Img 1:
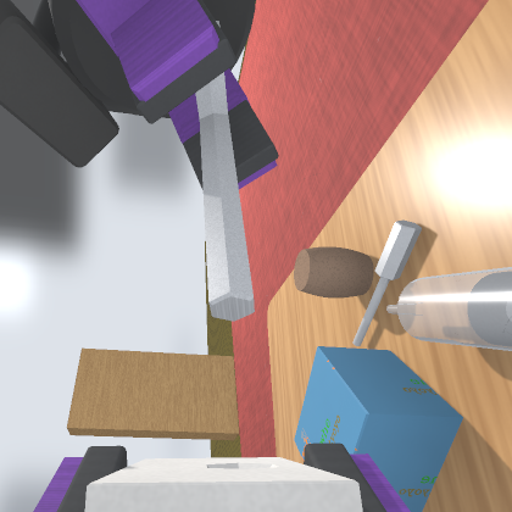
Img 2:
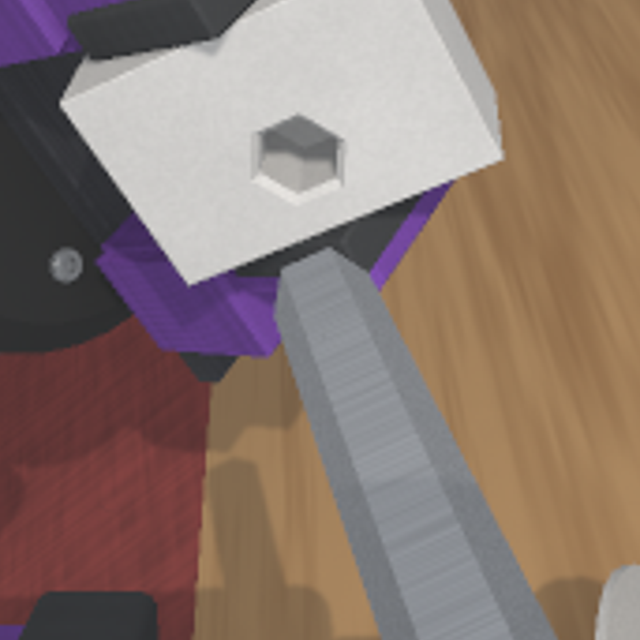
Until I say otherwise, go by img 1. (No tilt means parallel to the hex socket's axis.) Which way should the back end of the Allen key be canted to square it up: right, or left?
It should be canted right.

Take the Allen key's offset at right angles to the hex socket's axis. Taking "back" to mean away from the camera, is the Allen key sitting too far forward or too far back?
too far back

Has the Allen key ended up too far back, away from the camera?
Yes

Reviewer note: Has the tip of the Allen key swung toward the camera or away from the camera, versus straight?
The tip has swung 18° toward the camera.
